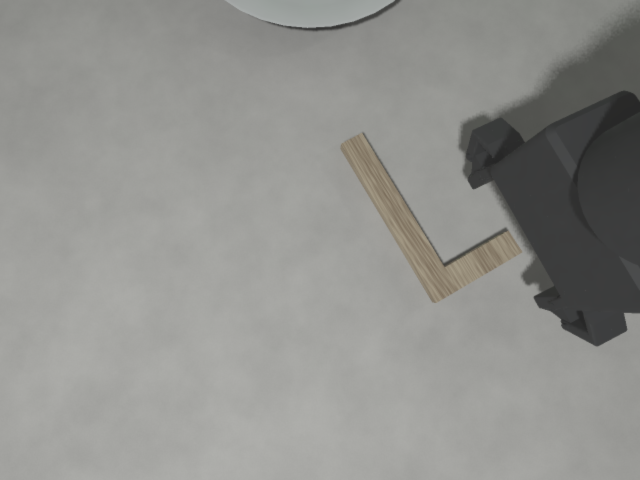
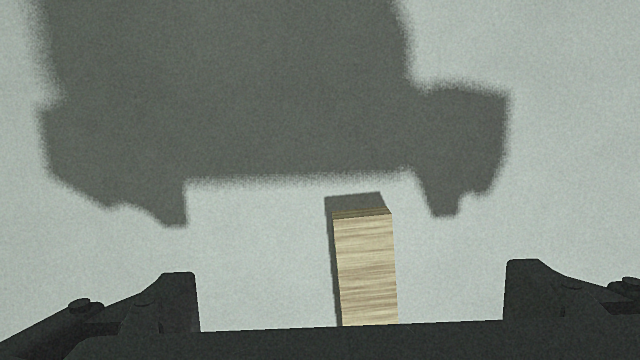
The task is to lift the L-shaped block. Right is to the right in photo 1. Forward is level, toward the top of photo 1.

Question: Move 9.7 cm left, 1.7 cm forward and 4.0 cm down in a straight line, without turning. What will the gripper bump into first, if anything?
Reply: The L-shaped block
